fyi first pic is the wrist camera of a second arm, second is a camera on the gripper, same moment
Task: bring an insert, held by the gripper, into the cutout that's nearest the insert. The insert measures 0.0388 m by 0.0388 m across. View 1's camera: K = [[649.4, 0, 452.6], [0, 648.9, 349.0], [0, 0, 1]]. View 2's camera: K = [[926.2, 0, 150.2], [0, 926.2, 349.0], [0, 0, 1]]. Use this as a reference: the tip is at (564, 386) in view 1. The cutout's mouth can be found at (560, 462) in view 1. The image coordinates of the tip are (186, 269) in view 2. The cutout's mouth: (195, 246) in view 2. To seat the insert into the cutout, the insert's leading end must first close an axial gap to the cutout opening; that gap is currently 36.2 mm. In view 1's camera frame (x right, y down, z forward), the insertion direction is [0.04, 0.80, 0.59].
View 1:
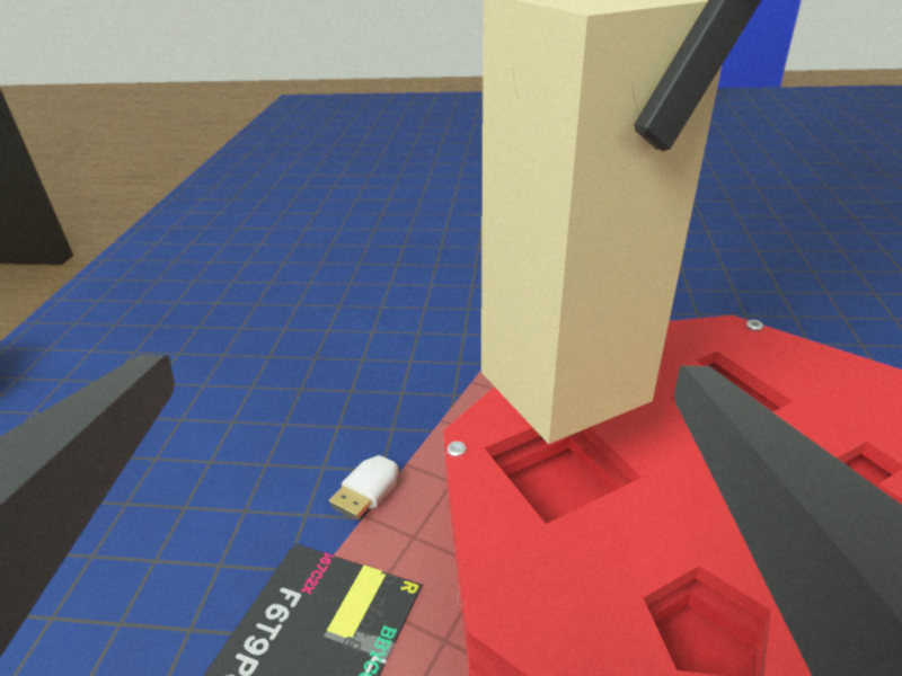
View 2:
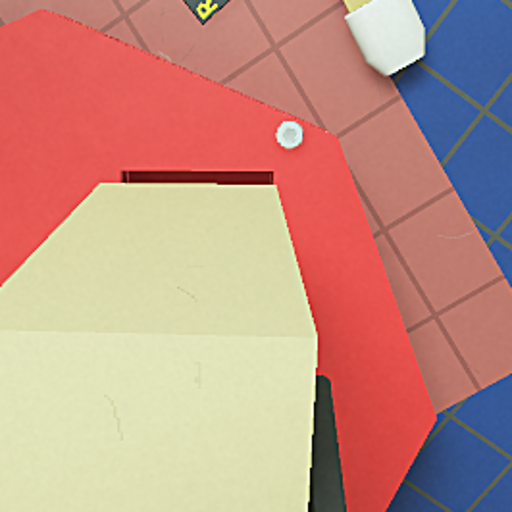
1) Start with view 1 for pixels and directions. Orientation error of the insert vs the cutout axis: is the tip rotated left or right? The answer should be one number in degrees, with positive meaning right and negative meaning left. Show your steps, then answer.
Tip at (564, 386)
50 mm back along its center line: (578, 245)
If it were straight, that would be at (574, 246)
The difference has a component of 3.9 px right
At about 3.69 px/mm, that's 3.9 / 3.69 = 1.1 mm
Its tail end leans asin(1.1 / 50) = 1° that way, so its tip points left
Answer: -1
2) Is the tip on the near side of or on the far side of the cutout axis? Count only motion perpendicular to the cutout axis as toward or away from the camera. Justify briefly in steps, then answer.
Tip at (564, 386), cutout at (560, 462)
Gap along the axis ≈ 36.2 mm
Pushed straight in, it lands at (558, 464)
Its miss has a component of 3.0 px to the near side
Scale that way ≈ 2.06 px/mm
Offset = 3.0 / 2.06 = 1.5 mm
Answer: Near side
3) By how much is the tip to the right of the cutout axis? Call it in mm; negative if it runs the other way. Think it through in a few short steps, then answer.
Tip at (564, 386), cutout at (560, 462)
Gap along the axis ≈ 36.2 mm
Pushed straight in, it lands at (558, 464)
Its miss has a component of 2.2 px left
Scale that way ≈ 2.87 px/mm
Offset = 2.2 / 2.87 = 0.8 mm
Answer: -0.8
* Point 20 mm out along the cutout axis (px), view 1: (563, 420)
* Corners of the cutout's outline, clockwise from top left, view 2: (120, 170), (274, 171), (268, 321), (121, 317)
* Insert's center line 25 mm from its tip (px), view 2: (180, 298)
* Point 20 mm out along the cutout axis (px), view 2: (192, 261)
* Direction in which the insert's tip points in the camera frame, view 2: [0.09, -0.31, 0.95]
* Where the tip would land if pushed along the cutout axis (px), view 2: (193, 241)
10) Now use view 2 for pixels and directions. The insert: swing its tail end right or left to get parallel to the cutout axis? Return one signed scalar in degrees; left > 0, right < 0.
0
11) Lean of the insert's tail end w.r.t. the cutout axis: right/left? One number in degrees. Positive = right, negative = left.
0
